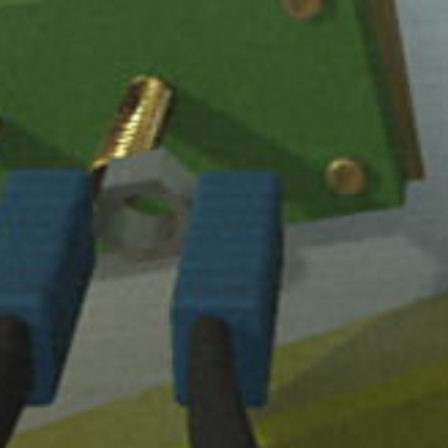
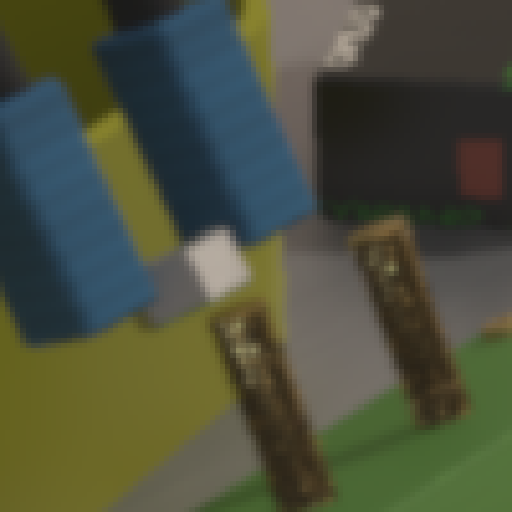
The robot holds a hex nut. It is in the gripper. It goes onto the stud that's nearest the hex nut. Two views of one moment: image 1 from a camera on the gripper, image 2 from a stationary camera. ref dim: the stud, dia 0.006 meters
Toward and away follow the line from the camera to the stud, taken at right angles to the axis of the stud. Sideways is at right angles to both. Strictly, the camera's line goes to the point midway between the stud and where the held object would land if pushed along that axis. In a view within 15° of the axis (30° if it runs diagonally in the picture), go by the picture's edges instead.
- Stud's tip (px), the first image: (113, 185)
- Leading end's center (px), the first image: (150, 189)
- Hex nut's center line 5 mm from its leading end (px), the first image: (143, 221)
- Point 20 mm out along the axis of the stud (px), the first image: (64, 299)
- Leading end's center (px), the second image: (196, 306)
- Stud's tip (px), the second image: (235, 308)
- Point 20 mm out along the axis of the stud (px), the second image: (156, 96)
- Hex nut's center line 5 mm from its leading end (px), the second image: (170, 255)
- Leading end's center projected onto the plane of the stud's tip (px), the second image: (204, 326)
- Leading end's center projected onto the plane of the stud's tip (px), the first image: (154, 179)
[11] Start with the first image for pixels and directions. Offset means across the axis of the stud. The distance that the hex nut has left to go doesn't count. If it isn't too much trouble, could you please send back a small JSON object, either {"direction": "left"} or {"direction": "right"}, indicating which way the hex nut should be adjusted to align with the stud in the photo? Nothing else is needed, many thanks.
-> {"direction": "left"}
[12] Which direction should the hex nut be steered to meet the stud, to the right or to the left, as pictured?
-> It should be steered to the left.
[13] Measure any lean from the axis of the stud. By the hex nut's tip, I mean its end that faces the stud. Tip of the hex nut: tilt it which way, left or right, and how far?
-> 5° to the right
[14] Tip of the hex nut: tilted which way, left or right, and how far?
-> 5° to the left
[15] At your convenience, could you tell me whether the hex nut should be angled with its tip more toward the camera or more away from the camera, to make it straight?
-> Away
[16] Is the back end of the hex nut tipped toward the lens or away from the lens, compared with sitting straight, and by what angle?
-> Away from the lens, 6°
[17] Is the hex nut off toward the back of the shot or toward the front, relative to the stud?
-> Toward the front
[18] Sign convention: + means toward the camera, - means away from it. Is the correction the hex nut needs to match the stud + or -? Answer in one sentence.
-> The correction is -.
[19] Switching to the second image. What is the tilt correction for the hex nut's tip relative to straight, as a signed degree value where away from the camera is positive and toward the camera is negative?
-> +5°
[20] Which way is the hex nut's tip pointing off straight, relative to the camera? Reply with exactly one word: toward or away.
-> toward
